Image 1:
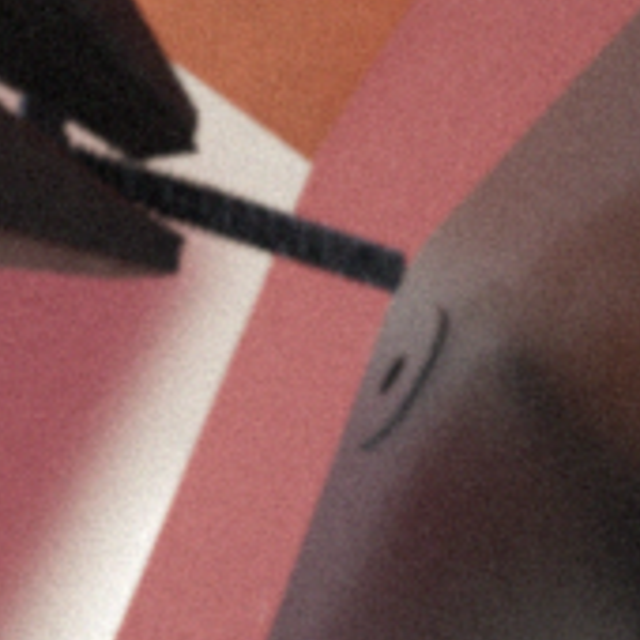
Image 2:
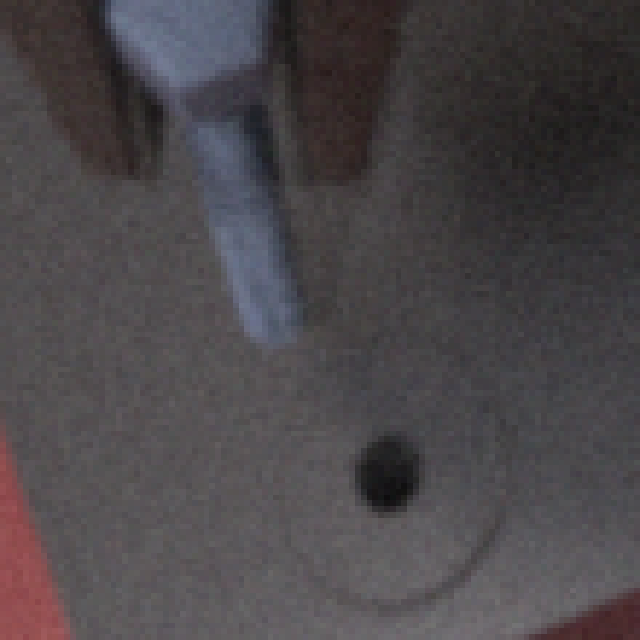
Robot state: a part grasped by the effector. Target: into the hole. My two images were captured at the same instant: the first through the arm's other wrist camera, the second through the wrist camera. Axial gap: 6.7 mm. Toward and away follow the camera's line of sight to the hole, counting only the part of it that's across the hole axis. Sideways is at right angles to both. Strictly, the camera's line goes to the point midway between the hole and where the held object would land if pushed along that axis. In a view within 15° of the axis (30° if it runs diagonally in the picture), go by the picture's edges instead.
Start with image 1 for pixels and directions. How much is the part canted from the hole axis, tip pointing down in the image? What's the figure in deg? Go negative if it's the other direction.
-17

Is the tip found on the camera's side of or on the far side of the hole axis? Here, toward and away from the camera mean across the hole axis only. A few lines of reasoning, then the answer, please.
Image 1: tip at (398, 273), hole at (392, 374)
Image 2: tip at (274, 311), hole at (388, 474)
Let g be the gap along the axis, d the offset away from image 1's camera, and s the offset downward in image 1
s ≈ -9.7 mm
In image 1 it looks 4.9 mm out along the axis: 0.97 g + 0.25 d + 0.01 s = 4.9
In image 2 it looks -2.8 mm across the axis (down is positive): 0.95 d - 0.31 s = -2.8
Solving: g = 6.7 mm, d = -6.1 mm
Answer: camera's side

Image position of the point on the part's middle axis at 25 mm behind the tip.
(148, 190)

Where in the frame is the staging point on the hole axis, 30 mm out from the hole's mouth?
(145, 215)

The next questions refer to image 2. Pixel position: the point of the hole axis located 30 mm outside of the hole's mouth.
(213, 309)

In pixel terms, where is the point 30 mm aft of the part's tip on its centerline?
(210, 54)

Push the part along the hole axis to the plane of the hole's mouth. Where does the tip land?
(309, 348)

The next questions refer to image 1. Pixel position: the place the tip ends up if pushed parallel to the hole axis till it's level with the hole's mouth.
(448, 309)
